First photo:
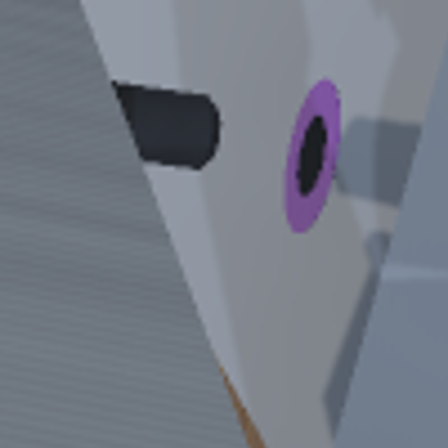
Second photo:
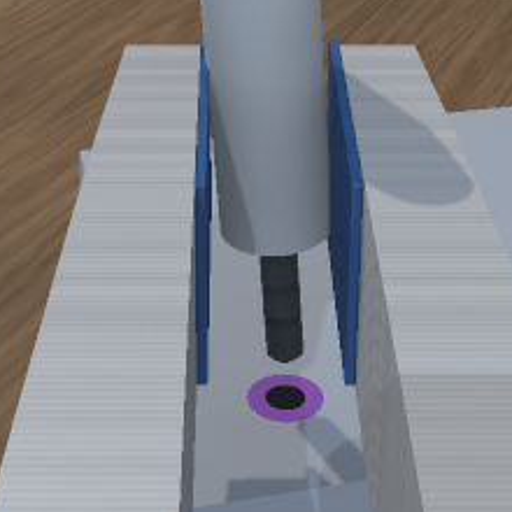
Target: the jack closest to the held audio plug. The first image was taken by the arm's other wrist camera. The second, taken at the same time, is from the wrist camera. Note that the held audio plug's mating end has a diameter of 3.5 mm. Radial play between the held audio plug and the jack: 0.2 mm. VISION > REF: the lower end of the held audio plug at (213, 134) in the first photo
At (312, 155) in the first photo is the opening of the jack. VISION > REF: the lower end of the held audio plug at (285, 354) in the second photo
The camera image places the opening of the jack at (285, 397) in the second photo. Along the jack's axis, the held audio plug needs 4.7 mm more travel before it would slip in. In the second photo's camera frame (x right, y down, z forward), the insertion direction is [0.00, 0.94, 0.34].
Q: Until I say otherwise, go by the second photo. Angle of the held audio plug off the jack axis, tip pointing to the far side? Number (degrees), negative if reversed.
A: 1.2
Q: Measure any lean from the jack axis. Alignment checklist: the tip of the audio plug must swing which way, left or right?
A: left
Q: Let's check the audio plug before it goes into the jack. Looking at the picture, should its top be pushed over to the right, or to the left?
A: Right
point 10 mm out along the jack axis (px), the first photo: (104, 110)
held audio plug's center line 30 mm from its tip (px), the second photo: (265, 65)
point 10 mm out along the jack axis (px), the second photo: (286, 307)
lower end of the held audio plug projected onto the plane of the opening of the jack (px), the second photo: (284, 397)
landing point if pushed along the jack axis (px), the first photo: (311, 155)
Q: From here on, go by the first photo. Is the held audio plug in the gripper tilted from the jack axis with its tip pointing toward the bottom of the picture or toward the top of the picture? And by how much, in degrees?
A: up, 4.2°
